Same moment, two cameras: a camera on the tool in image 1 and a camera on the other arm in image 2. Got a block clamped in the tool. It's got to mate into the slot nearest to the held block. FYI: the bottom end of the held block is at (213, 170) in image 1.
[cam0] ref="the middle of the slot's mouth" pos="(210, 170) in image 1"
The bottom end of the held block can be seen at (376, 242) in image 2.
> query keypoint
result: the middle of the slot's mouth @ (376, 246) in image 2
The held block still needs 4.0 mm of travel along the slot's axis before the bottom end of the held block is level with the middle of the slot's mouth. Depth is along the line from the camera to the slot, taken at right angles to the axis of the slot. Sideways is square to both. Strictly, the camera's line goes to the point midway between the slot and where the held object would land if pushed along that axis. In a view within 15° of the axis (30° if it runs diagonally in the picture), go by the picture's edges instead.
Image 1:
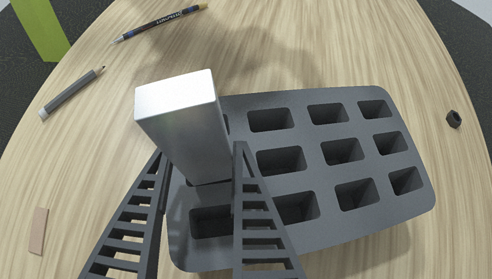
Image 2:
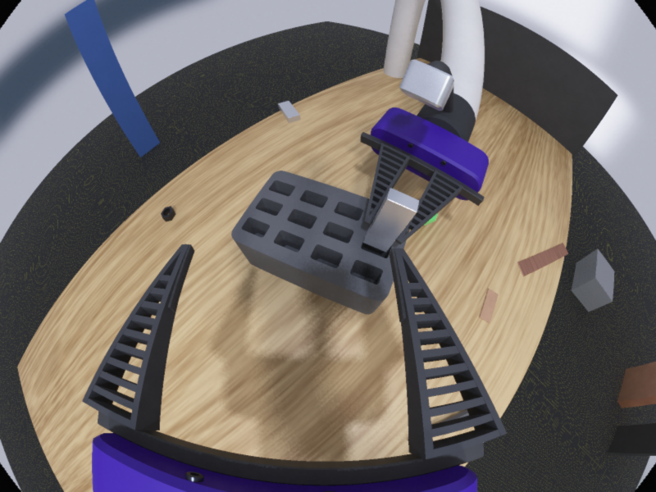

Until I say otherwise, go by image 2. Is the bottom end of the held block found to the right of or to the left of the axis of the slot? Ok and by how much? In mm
left, 1.6 mm
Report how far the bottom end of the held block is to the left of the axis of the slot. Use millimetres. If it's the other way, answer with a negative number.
1.6
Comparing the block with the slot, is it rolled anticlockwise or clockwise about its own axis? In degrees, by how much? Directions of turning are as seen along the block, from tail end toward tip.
anticlockwise, 2 degrees
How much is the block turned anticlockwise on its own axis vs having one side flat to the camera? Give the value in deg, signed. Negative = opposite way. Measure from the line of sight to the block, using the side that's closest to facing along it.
13
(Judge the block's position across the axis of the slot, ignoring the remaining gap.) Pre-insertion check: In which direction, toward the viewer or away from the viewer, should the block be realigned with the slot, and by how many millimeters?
Toward the viewer, 2.1 mm
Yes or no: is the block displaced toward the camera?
No
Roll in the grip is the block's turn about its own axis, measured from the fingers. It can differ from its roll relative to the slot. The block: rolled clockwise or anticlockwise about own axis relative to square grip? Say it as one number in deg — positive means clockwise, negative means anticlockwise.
-12
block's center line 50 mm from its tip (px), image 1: (184, 117)
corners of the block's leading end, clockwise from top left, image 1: (190, 164), (233, 155), (238, 176), (193, 186)
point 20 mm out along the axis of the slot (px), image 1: (207, 152)
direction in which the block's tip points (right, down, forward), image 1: [0.06, 0.43, 0.90]
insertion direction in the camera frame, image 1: [-0.06, 0.50, 0.87]
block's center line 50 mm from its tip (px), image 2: (397, 210)
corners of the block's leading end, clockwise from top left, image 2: (366, 232), (389, 241), (386, 252), (362, 242)
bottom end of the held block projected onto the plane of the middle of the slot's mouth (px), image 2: (375, 244)
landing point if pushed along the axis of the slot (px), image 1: (214, 173)
